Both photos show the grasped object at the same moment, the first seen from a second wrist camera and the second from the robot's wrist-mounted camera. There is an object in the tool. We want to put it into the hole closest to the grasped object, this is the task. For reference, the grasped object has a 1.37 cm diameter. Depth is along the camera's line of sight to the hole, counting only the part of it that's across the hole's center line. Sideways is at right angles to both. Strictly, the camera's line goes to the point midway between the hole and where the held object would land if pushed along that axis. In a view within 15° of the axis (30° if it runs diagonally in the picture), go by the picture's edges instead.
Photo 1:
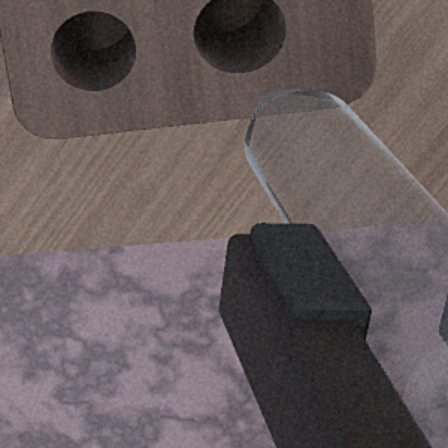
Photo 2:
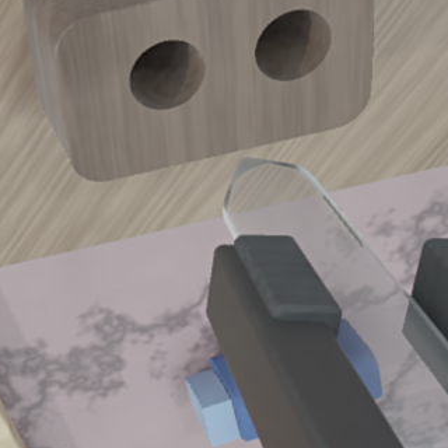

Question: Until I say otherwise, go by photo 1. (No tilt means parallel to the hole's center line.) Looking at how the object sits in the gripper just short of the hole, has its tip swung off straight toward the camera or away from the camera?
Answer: Its tip has swung 8° toward the camera.
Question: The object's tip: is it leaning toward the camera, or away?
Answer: toward
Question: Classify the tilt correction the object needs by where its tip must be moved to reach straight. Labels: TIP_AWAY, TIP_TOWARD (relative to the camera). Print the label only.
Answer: TIP_AWAY
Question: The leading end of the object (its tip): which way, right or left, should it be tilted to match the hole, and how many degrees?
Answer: Right, 6°
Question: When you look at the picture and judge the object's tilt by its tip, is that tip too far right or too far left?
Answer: The tip is too far left.
